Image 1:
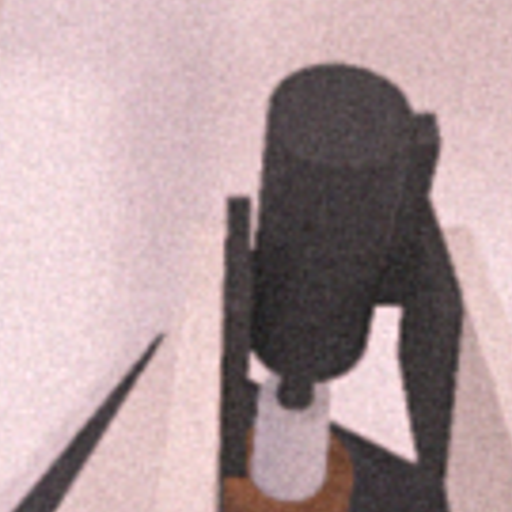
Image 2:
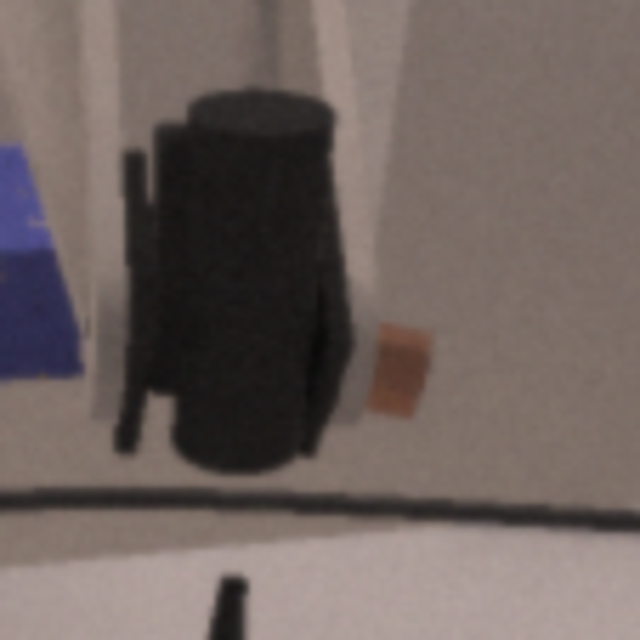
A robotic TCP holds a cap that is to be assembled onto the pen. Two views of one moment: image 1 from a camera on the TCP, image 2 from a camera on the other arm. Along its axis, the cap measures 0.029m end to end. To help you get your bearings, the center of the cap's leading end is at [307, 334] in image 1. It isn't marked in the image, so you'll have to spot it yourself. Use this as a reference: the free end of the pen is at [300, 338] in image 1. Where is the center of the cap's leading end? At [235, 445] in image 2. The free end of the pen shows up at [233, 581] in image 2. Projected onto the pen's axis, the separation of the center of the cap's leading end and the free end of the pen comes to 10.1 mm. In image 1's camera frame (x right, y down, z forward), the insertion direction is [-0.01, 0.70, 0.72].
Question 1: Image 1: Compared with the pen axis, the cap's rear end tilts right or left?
right

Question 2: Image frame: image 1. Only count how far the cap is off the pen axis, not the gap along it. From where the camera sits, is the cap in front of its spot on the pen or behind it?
in front

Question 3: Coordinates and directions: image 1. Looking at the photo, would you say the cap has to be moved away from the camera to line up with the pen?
Yes

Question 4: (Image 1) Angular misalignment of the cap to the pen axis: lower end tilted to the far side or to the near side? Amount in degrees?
0°

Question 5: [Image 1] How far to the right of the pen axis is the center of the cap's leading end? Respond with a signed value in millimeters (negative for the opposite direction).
0.6
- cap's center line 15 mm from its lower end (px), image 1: [323, 232]
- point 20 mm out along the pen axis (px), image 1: [311, 209]
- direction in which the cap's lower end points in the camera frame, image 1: [-0.05, 0.69, 0.72]
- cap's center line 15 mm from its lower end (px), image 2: [247, 286]
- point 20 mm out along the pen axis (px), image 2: [259, 381]
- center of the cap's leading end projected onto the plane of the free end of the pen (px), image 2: [223, 539]
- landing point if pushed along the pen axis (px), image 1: [301, 394]

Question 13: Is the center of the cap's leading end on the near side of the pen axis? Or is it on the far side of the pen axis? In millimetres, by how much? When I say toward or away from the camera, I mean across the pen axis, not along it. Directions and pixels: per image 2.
6.7 mm to the far side

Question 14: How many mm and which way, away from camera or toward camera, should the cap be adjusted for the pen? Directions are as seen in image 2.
6.7 mm toward the camera.
